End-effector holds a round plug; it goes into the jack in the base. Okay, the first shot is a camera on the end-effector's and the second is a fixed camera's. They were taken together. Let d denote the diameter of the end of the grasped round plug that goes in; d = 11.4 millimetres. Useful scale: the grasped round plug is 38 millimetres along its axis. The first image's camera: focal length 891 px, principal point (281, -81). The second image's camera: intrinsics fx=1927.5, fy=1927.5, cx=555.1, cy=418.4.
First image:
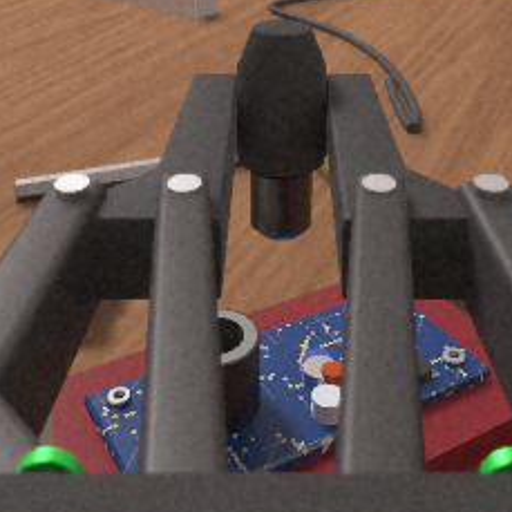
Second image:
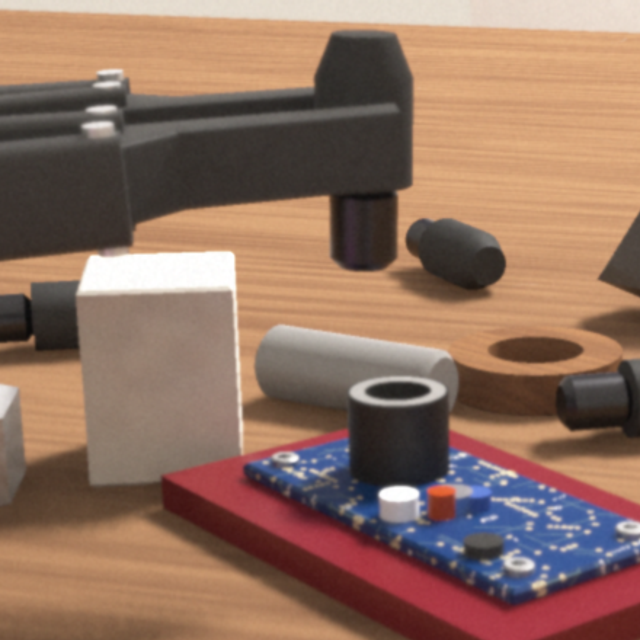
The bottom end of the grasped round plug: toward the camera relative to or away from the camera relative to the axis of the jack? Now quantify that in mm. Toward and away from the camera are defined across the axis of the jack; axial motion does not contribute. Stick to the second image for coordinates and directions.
toward, 13.8 mm
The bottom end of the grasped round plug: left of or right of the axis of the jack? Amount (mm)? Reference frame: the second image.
left, 5.4 mm
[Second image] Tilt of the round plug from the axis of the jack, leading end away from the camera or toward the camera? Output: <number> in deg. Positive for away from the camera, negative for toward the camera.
0
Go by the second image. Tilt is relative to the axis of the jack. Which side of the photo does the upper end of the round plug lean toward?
The right.
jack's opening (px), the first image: (213, 335)
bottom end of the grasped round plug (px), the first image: (281, 230)
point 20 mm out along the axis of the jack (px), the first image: (212, 241)
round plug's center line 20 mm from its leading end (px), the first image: (281, 126)
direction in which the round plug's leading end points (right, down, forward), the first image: [0.00, 0.99, 0.14]
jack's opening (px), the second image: (397, 390)
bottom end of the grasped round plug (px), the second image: (363, 266)
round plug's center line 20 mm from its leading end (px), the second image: (363, 147)
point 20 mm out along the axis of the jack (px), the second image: (395, 281)
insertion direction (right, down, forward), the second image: [-0.01, 0.95, 0.31]
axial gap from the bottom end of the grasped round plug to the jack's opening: 26.2 mm
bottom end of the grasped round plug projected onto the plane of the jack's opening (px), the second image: (367, 415)
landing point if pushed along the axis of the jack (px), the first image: (280, 358)
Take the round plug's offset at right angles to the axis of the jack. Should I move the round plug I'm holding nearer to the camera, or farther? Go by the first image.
I should move it farther.
